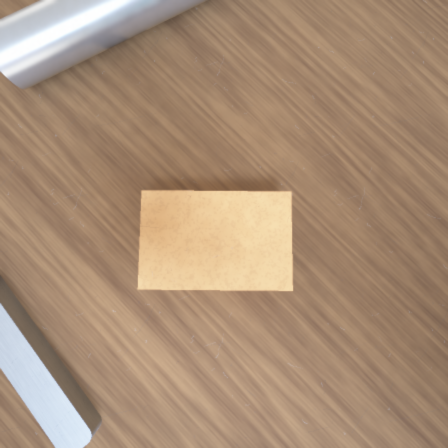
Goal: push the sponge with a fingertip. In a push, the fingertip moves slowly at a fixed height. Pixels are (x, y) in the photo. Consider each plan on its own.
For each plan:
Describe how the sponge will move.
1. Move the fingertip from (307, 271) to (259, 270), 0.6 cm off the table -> It slides, and turns clockwise by about 15° (seen from above).
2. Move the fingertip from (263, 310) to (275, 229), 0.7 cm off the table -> It slides, and turns counterclockwise by about 35° (seen from above).
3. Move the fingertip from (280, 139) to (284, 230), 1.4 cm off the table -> It slides, and turns clockwise by about 30° (seen from above).
